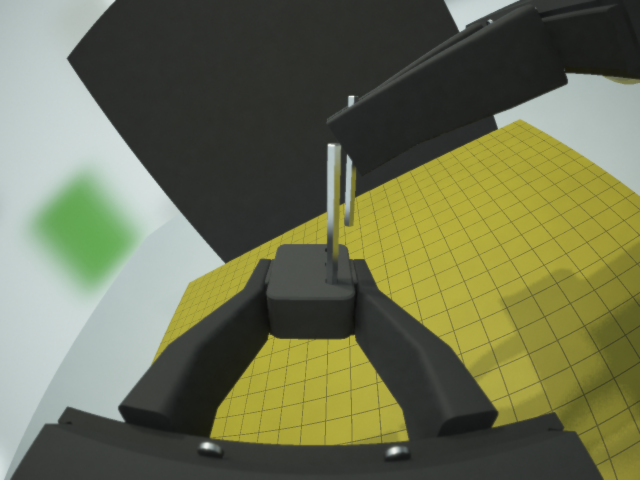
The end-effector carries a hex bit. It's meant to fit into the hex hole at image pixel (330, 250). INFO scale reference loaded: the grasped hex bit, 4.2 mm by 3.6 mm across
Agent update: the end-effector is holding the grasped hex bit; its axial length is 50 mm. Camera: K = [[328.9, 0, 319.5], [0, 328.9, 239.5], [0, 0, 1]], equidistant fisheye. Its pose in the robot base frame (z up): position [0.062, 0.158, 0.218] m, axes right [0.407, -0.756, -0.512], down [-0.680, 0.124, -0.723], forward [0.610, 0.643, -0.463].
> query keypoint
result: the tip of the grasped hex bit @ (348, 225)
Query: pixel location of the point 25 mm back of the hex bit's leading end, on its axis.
(351, 164)
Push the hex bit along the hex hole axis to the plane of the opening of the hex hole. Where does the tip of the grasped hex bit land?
(348, 243)
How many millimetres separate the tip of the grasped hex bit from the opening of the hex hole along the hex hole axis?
8.2 mm
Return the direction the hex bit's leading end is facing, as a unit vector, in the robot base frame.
[-0.35, 0.40, -0.85]
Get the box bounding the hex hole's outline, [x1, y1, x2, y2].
[324, 247, 335, 252]
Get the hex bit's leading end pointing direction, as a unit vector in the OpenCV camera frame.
[-0.01, 0.90, 0.44]
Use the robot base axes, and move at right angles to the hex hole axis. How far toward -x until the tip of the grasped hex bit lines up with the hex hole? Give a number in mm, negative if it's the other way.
+8.0
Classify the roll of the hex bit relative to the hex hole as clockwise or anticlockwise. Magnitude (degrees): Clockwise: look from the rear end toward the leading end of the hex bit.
Hard to tell from this view: somewhere between 37 deg clockwise and 8 deg anticlockwise. A closer look or another angle would help.
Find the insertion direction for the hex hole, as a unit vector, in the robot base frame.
[-0.34, 0.40, -0.85]
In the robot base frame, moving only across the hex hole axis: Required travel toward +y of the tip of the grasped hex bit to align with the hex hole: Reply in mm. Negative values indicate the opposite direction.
+2.7
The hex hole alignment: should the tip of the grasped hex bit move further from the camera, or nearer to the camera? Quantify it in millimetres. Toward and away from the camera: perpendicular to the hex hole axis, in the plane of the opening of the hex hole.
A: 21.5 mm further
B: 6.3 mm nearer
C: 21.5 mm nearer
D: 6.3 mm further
B
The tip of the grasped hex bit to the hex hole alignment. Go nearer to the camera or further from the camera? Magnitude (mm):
Nearer, 6.3 mm
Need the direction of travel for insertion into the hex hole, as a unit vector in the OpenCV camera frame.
[0.00, 0.90, 0.44]
